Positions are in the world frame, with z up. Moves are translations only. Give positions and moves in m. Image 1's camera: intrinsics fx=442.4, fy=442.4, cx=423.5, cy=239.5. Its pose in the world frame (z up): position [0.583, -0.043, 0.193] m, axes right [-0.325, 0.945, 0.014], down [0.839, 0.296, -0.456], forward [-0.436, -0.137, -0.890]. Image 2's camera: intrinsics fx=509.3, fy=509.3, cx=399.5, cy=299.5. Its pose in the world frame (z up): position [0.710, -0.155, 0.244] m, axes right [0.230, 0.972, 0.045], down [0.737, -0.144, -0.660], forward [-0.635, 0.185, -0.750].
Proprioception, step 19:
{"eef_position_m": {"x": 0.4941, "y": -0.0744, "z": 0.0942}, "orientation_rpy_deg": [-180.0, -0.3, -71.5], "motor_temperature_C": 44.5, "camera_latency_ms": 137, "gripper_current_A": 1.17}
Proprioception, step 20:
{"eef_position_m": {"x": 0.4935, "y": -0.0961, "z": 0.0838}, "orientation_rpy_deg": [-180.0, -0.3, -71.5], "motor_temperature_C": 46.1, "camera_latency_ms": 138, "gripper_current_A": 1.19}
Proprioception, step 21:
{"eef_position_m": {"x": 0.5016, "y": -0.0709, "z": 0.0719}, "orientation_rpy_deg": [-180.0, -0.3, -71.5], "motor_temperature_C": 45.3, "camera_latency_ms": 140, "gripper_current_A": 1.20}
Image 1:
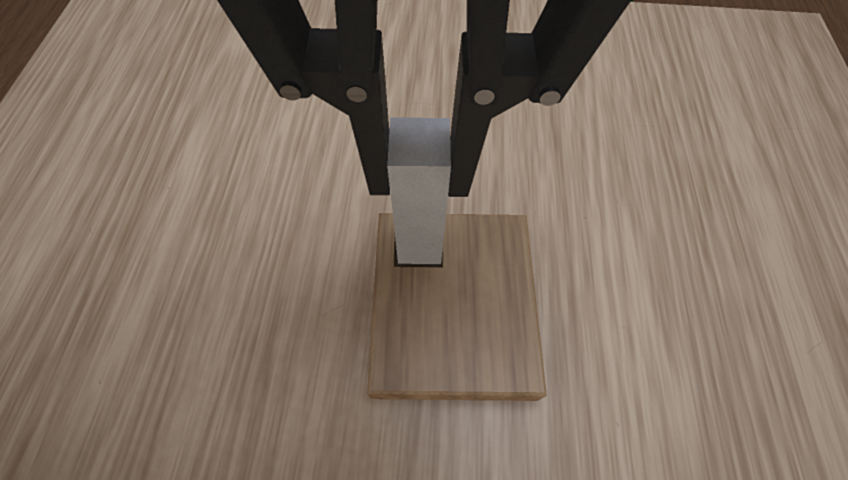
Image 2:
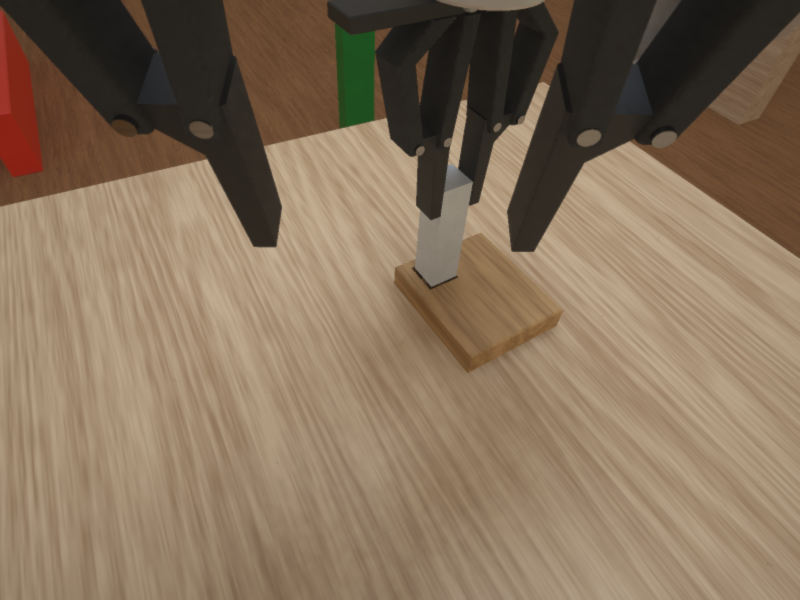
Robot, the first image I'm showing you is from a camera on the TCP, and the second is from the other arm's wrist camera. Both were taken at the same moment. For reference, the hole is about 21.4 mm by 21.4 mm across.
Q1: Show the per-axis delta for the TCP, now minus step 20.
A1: {"x": 0.0081, "y": 0.0252, "z": -0.0119}

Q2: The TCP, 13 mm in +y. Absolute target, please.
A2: {"x": 0.5016, "y": -0.0579, "z": 0.0719}
